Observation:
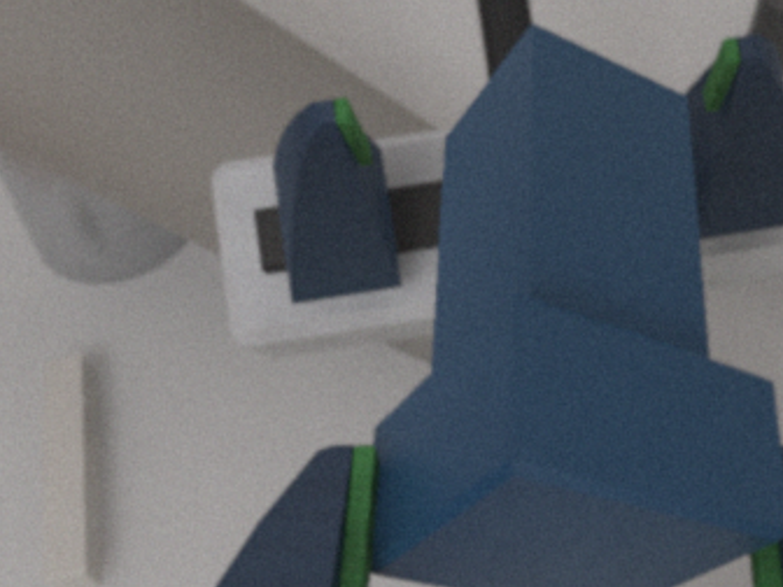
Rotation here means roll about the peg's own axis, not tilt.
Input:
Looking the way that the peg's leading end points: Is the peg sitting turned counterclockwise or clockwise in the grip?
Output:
clockwise

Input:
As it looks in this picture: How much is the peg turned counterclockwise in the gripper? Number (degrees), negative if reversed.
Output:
-31

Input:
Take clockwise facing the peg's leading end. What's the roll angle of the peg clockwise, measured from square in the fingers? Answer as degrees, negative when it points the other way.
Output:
-31
